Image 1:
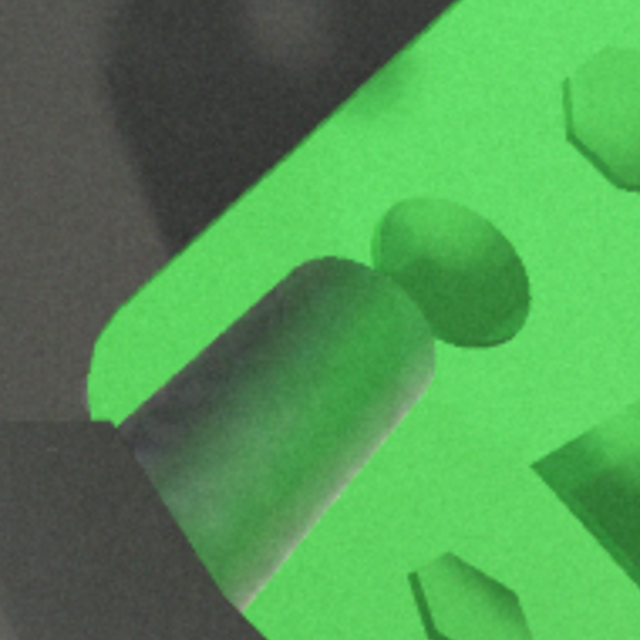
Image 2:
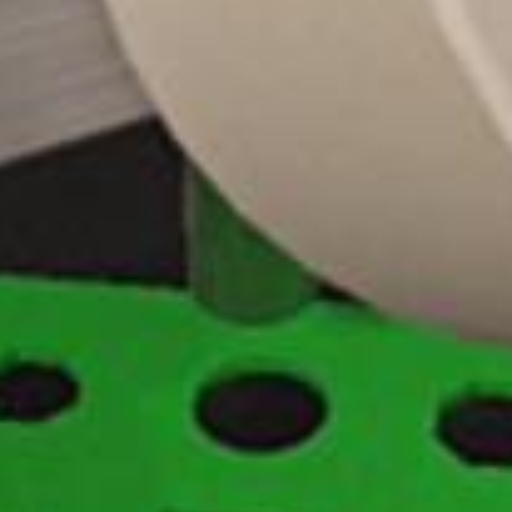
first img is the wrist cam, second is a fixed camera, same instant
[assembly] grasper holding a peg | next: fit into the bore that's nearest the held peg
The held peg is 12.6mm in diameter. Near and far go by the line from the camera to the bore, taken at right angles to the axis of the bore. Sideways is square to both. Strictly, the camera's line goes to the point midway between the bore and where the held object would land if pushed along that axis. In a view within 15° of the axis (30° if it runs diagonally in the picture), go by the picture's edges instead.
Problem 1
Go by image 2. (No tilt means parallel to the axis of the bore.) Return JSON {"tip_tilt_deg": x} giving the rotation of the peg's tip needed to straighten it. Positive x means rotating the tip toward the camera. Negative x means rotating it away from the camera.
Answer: {"tip_tilt_deg": 4}
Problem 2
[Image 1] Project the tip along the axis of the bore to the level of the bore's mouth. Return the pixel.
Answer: [437, 267]
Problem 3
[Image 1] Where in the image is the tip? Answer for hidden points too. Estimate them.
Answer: [358, 327]
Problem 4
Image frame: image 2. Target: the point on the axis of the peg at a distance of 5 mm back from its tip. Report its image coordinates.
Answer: [254, 248]
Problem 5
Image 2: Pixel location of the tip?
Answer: [254, 285]
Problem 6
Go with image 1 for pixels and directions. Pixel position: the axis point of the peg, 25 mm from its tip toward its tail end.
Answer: [220, 469]
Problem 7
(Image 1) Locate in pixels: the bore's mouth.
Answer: [447, 272]
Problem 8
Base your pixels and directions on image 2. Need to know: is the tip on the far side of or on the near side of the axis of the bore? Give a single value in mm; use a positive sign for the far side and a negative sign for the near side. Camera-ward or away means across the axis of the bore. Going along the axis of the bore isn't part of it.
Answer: 0.8
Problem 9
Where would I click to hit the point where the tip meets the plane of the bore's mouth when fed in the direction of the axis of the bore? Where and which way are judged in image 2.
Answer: [257, 398]
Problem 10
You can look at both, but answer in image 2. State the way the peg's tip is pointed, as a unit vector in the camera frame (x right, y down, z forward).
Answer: [-0.05, 0.74, 0.67]
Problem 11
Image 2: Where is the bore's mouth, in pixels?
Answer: [261, 404]
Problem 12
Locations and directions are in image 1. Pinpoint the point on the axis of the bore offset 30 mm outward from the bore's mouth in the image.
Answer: [276, 404]
